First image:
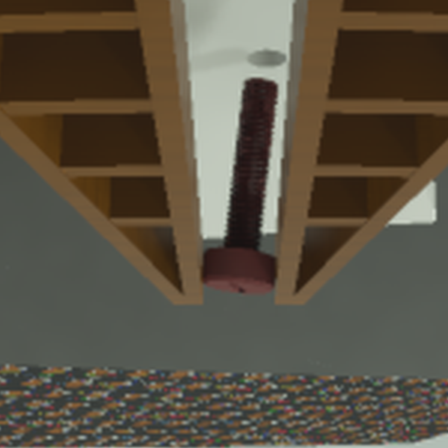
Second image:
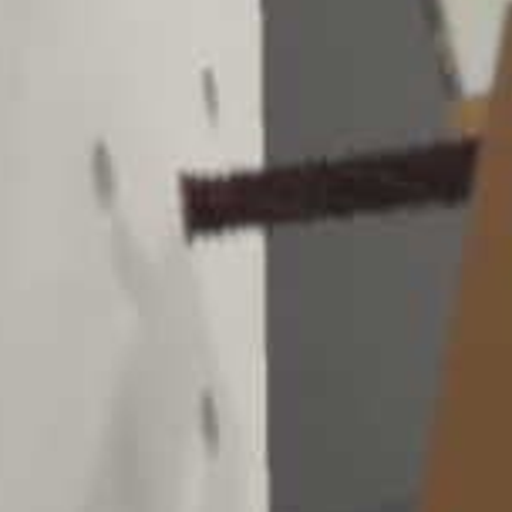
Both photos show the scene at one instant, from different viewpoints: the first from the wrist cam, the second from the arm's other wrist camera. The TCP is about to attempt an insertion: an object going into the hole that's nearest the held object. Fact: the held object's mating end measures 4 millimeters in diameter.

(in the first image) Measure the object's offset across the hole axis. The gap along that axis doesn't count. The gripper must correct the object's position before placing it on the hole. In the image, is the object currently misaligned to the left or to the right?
To the left
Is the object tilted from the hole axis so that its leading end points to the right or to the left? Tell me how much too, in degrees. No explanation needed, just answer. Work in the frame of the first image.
Right, 7°
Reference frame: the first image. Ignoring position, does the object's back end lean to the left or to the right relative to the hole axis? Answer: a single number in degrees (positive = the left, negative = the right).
+7
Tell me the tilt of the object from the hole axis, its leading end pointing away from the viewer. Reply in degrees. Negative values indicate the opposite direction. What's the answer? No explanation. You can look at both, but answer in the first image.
-5
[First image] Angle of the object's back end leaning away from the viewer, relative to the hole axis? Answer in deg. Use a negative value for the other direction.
+5
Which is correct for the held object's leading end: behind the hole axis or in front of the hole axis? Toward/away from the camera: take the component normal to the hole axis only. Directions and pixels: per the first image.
In front
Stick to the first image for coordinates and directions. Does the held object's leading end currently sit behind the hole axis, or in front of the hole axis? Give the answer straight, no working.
In front
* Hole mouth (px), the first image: [266, 58]
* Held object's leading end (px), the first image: [261, 83]
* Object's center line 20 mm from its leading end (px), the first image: [239, 267]
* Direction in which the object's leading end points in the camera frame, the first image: [0.12, -0.99, 0.13]
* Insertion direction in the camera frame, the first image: [0.00, -0.98, 0.22]
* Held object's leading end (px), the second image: [182, 208]
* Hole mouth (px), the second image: [104, 184]
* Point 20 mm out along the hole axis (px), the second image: [501, 119]
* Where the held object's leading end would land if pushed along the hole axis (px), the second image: [104, 220]
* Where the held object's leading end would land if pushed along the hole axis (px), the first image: [261, 50]
